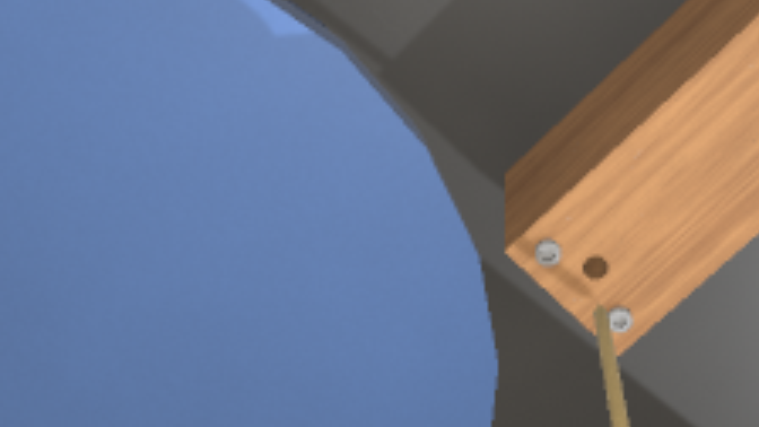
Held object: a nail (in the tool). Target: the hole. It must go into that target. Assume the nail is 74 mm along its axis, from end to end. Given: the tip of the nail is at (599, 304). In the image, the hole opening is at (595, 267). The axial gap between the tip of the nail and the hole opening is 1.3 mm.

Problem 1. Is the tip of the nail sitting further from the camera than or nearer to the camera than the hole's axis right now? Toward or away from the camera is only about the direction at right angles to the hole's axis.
further
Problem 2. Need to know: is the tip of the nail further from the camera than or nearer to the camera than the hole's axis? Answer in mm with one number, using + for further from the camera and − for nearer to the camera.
+6.7
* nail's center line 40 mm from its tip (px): (618, 417)
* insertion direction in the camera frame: [-0.02, -0.32, 0.95]
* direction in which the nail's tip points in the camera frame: [-0.02, -0.32, 0.95]
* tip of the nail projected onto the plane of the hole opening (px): (598, 301)
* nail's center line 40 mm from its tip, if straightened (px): (618, 417)
